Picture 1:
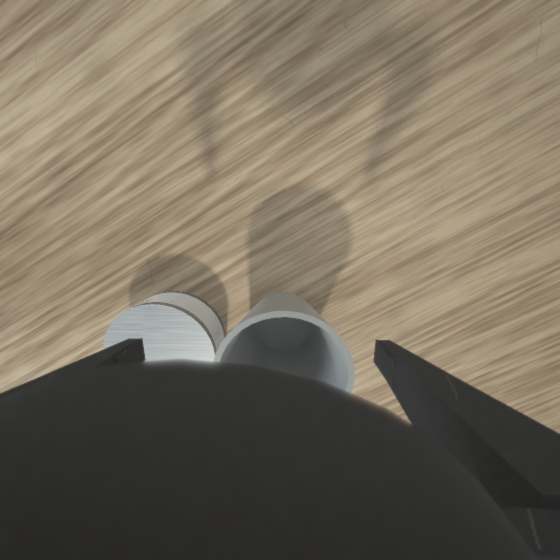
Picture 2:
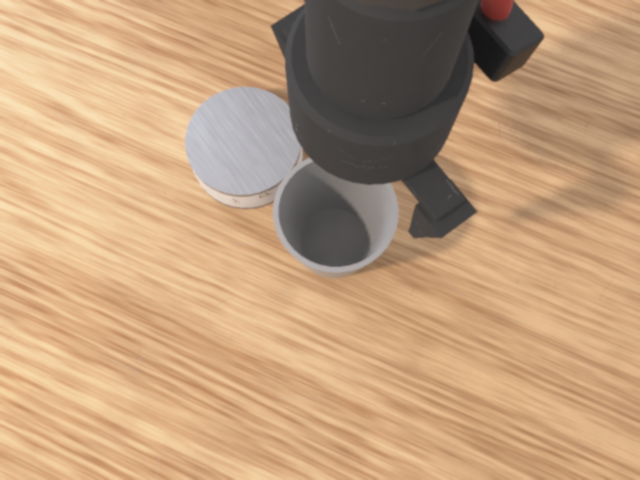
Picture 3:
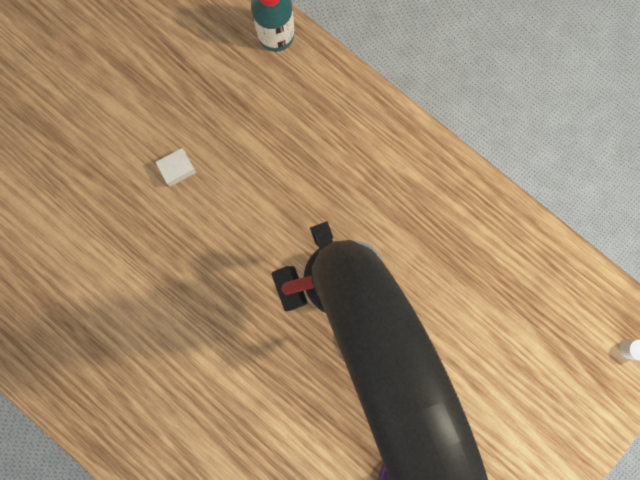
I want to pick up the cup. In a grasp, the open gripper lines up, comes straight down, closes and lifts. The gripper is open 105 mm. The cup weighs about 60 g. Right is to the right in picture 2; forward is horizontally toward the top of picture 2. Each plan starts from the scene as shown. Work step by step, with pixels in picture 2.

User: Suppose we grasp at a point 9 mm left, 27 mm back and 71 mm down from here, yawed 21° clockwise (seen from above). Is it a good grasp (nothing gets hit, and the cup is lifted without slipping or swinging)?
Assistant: Open fingertips: (325, 166) and (364, 303)
Their height above the table: 27 mm
Way in: clear.
The fingers overlap it by 51 mm from their tips.
Width at the pads: 77 mm
Once gripped, the pads press on it head-on.
Weight: about 60 g
Center of mass: (334, 228), 7 mm horizontally from the middle of where it's gripped
The pads can hold that.
Answer: Yes

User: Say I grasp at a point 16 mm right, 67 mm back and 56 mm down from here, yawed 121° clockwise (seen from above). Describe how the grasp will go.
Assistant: Open fingertips: (306, 290) and (460, 277)
Their height above the table: 42 mm
Way in: clear.
The fingers overlap it by 36 mm from their tips.
They only catch its edge, so the first finger pushes it aside.
Answer: A finger catches its edge, and pushes it aside.
